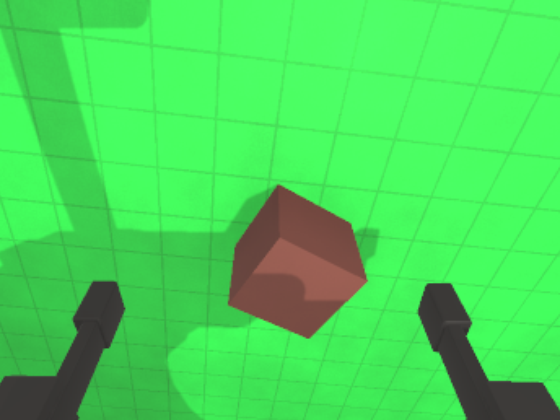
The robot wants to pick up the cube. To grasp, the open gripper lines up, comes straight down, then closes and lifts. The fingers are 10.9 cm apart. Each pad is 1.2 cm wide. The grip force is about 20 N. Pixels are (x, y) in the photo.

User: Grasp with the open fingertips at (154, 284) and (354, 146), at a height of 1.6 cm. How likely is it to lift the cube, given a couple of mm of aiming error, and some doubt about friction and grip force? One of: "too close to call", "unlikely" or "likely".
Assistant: unlikely
